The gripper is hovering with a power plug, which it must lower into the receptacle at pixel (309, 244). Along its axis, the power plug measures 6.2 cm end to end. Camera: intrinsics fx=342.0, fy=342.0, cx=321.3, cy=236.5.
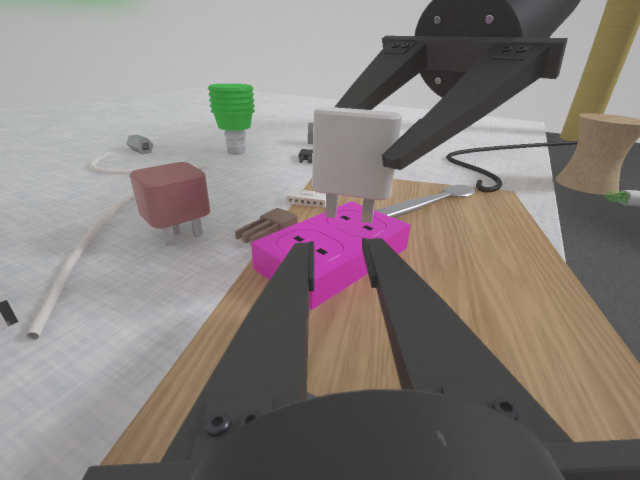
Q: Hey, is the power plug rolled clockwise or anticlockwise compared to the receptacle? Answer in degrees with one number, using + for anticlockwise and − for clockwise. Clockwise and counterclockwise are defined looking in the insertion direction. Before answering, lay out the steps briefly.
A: Across its tip, its midline runs from [326, 216] to [372, 222]
Matched to the receptacle, that would run from [331, 211] to [367, 227]
So it's rolled about 30° anticlockwise
So: 30
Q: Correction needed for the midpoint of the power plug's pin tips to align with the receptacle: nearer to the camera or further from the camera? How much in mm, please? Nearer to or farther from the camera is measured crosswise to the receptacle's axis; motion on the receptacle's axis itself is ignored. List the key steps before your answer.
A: Tip at [348, 219], receptacle at [309, 244]
Gap along the axis ≈ 23.6 mm
Pushed straight in, it lands at [346, 252]
Its miss has a component of 5.6 px nearer to the camera
Scale that way ≈ 0.8 px/mm
Offset = 5.6 / 0.8 = 7.0 mm
So: further, 7.0 mm
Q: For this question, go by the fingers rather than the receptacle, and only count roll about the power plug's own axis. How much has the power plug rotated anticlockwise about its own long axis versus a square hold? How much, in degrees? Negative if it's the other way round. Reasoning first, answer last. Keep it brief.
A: Across its tip, its midline runs from [326, 216] to [372, 222]
Square in the fingers, that would run from [331, 211] to [367, 227]
So it's rolled about 30° anticlockwise
So: 30
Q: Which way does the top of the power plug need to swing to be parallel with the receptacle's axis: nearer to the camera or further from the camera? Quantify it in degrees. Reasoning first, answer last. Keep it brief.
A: If it were straight, the power plug would be seen about 64° from end-on
It's seen about 64° from end-on
Its top leans 64 - 64 = 0°
So: 0 degrees
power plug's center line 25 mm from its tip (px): [351, 180]
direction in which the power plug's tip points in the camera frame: [-0.03, 0.87, 0.49]
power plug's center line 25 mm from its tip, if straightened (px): [351, 180]
